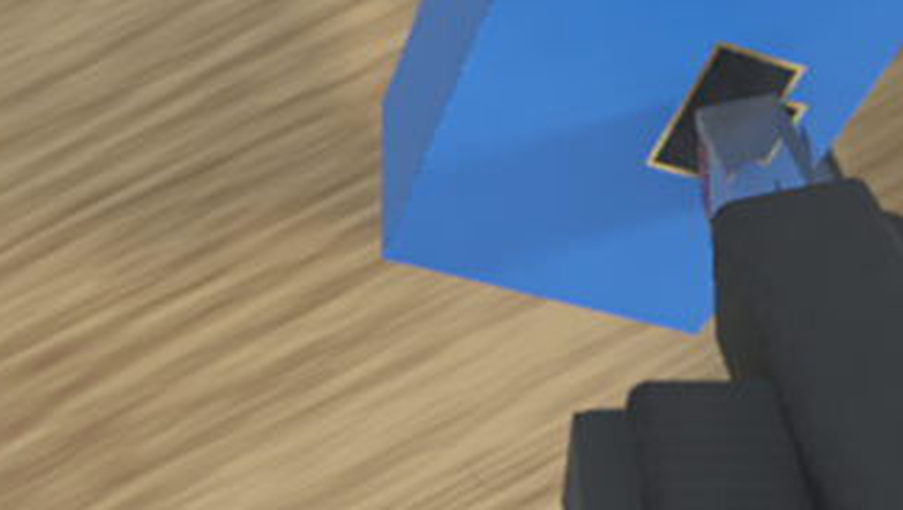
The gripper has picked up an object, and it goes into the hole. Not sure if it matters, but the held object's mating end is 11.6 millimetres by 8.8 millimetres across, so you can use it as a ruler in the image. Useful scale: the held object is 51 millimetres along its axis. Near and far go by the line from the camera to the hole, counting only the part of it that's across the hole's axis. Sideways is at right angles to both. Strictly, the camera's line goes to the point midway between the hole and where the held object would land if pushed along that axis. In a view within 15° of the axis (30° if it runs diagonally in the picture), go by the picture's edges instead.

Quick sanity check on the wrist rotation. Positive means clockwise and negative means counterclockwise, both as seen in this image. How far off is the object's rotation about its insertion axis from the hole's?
-30°
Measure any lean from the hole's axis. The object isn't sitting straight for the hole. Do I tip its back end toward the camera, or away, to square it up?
Away
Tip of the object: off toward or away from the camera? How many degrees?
Away, 2°
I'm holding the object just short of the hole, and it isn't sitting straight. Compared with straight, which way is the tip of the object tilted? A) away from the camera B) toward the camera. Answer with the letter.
A
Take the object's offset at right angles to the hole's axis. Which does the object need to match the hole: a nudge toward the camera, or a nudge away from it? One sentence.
It needs a nudge toward the camera.
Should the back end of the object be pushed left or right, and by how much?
Left, 4°
